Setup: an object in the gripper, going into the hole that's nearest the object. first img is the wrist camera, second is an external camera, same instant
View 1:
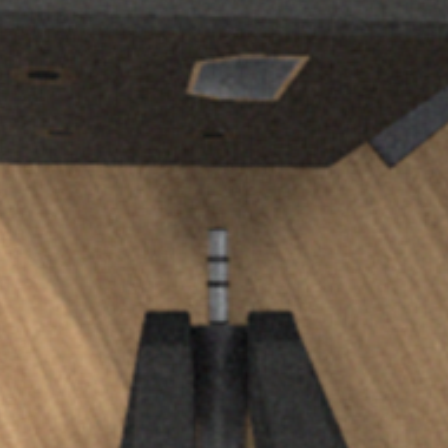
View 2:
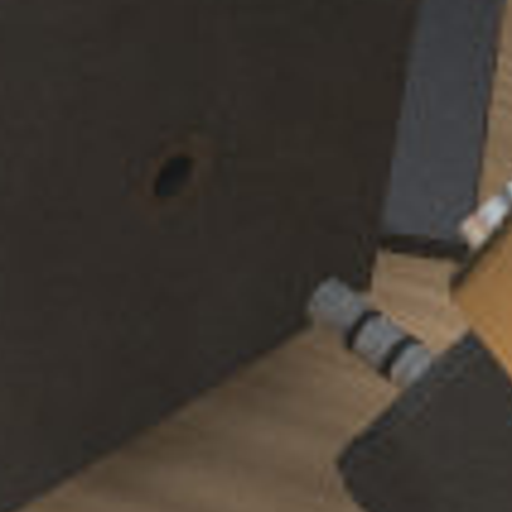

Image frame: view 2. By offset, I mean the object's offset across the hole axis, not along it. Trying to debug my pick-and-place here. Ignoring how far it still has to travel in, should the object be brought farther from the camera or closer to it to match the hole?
Closer
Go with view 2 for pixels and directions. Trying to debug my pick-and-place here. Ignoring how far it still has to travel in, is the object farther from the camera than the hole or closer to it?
Farther
